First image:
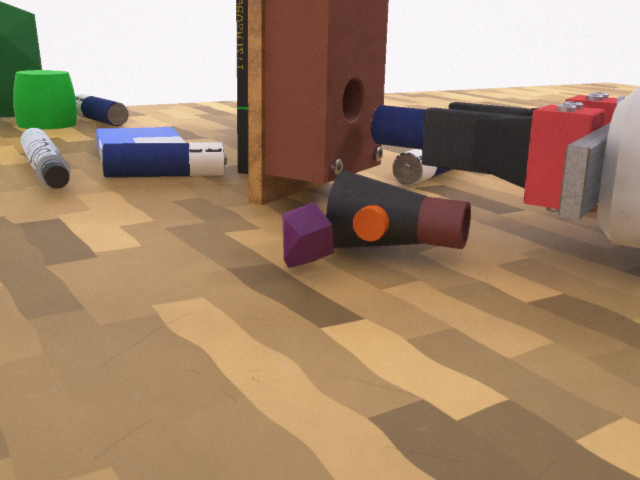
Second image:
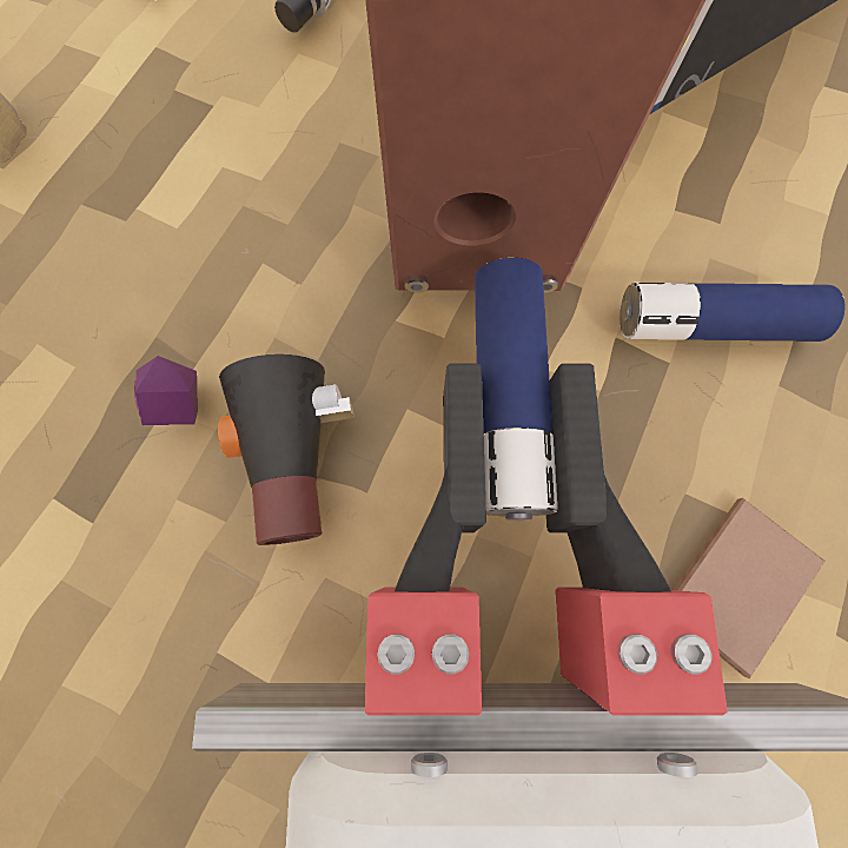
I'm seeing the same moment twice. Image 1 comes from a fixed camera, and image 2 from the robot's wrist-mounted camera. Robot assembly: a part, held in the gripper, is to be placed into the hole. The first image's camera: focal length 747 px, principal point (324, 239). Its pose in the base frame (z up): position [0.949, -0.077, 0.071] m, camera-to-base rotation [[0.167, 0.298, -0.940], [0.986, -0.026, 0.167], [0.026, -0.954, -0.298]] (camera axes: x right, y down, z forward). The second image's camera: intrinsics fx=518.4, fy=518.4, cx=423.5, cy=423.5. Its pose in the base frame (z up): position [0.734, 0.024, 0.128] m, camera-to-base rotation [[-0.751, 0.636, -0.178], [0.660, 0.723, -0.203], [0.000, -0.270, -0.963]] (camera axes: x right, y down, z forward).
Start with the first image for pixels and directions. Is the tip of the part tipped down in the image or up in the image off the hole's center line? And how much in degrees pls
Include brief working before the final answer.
Tip at (379, 124)
10 mm back along its center line: (403, 127)
If it were straight, that would be at (403, 127)
The difference has a component of 0.0 px down in the image
At about 2.8 px/mm, that's 0.0 / 2.8 = 0.0 mm
Its back end leans asin(0.0 / 10) = 0° that way
So: 0°
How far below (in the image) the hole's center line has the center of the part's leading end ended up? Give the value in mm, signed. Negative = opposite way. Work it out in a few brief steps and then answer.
Tip at (379, 124), hole at (353, 100)
Gap along the axis ≈ 6.7 mm
Pushed straight in, it lands at (363, 122)
Its miss has a component of 21.1 px down in the image
Scale that way ≈ 2.77 px/mm
Offset = 21.1 / 2.77 = 7.6 mm
So: 7.6
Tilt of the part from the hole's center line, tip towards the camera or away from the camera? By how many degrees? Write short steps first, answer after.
If it were straight, the part would be seen about 63° from end-on
It's seen about 63° from end-on
Its back end leans 63 - 63 = 0°
So: 0°
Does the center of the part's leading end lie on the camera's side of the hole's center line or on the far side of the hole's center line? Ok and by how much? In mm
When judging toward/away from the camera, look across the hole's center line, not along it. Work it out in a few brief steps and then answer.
The first image: tip at (379, 124), hole at (353, 100)
The second image: tip at (508, 275), hole at (474, 221)
Let g be the gap along the axis, d the offset away from the first image's camera, and s the offset downward in the first image
s ≈ 7.6 mm
In the first image it looks 10.2 mm out along the axis: 0.87 g + 0.49 d - 0.01 s = 10.2
In the second image it looks 6.7 mm across the axis (right is positive): 0.97 d - 0.26 s = 6.7
Solving: g = 6.8 mm, d = 8.9 mm
So: 8.9 mm to the far side
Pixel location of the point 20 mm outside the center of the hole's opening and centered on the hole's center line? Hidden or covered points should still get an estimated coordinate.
(403, 105)
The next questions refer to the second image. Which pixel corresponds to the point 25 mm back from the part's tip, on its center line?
(513, 386)
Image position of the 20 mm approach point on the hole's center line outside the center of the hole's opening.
(477, 311)
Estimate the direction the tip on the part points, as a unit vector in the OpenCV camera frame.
[0.00, -0.96, 0.27]
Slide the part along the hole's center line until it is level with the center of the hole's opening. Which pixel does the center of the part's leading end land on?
(506, 247)
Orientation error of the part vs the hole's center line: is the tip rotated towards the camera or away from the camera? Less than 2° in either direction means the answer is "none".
none
